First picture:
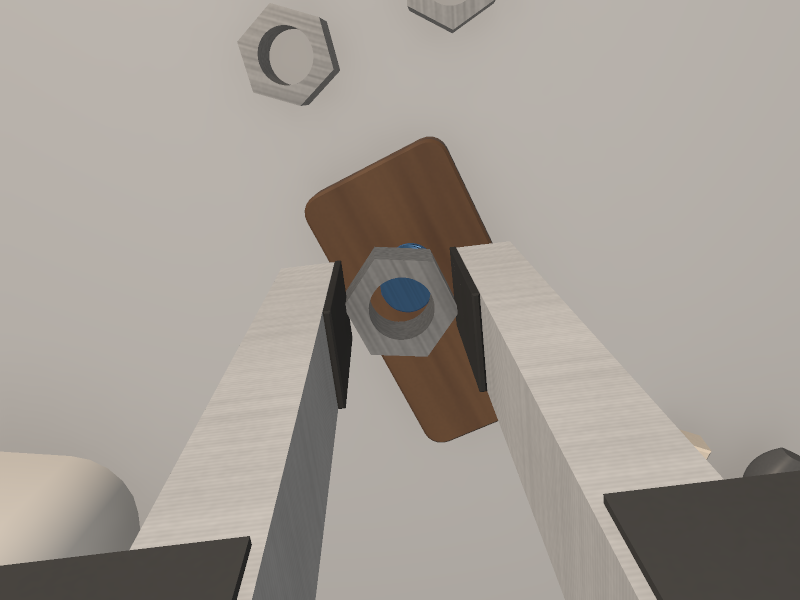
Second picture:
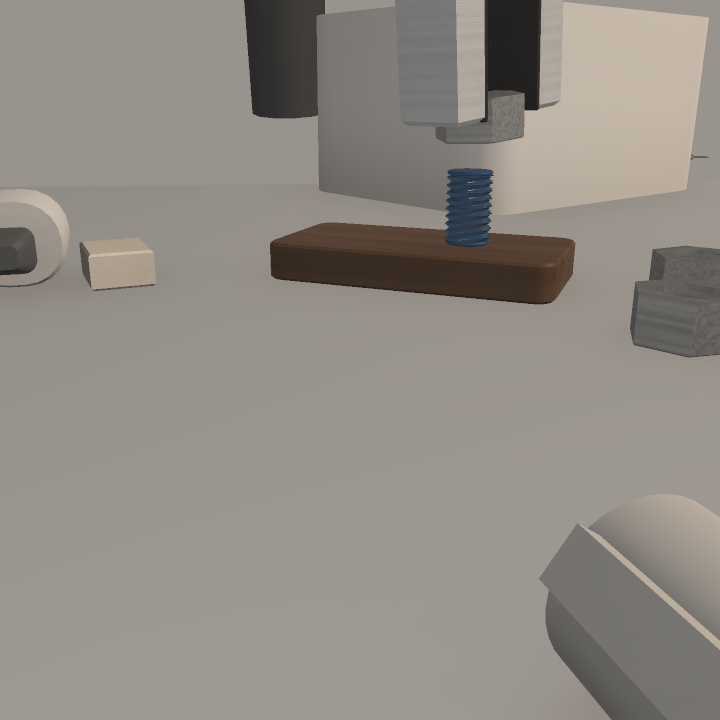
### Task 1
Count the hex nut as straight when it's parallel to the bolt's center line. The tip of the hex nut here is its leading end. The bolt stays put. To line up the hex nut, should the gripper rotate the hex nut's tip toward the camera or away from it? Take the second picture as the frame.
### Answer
Rotate the tip 5° toward the camera.

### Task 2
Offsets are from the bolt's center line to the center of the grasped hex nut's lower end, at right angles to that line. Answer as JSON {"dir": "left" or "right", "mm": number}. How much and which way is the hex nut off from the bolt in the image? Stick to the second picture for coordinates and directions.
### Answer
{"dir": "right", "mm": 1.8}

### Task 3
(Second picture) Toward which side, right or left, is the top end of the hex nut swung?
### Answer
left

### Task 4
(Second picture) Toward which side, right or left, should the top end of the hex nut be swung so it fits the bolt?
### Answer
right

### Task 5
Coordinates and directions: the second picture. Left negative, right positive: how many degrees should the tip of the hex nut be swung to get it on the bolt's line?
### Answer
-3°
